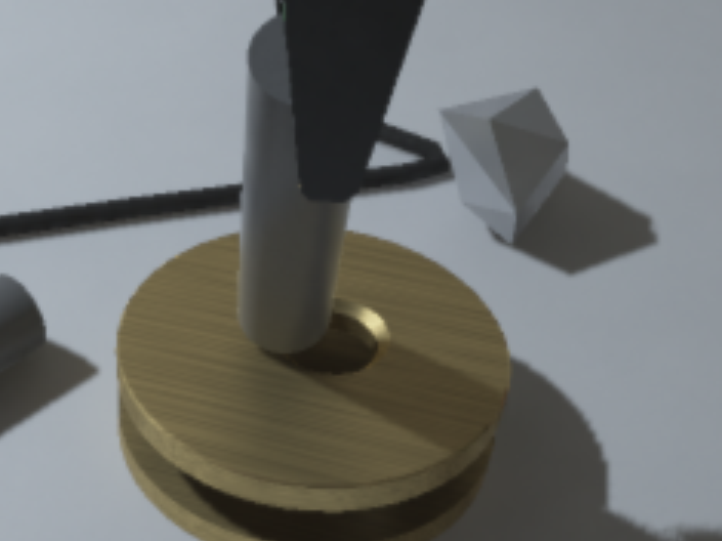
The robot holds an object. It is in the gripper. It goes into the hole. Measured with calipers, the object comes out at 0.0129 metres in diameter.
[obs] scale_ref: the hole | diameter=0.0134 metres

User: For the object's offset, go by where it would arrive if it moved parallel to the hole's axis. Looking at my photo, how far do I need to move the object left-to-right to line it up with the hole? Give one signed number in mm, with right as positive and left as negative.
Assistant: +6.8 mm
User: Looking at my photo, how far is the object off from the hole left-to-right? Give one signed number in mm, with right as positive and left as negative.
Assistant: -6.8 mm
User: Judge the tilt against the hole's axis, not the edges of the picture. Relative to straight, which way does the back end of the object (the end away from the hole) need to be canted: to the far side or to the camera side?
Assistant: Far side
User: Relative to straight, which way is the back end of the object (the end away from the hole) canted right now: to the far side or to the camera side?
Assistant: Camera side
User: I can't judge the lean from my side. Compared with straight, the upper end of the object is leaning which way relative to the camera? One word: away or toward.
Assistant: toward
